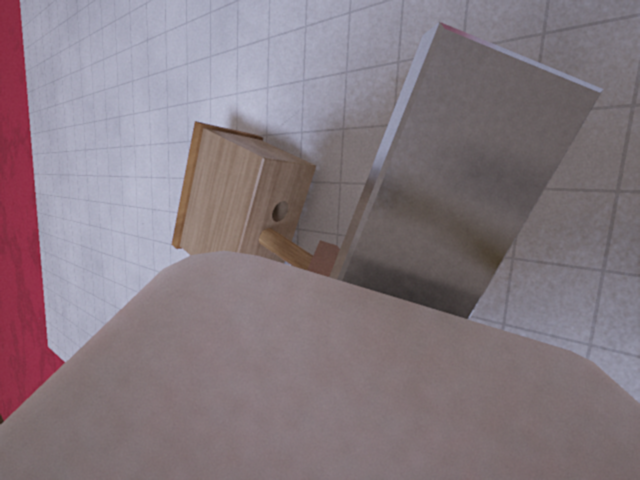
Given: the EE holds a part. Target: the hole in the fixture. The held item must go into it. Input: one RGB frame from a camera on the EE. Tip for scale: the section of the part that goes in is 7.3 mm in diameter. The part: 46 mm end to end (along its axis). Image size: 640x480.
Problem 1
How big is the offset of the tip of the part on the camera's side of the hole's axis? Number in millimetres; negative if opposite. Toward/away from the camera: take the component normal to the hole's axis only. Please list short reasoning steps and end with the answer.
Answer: Leading end at (264,235), hole at (280,211)
Gap along the axis ≈ 0.2 mm
Pushed straight in, it lands at (264,235)
Its miss has a component of 0.7 px toward the camera
Scale that way ≈ 1.59 px/mm
Offset = 0.7 / 1.59 = 0.4 mm
=> 0.4
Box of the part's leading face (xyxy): [259, 229, 270, 241]
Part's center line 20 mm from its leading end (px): (302,260)
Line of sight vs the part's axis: 53°
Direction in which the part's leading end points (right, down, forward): [-0.75, -0.46, 0.48]
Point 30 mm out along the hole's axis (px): (340,247)
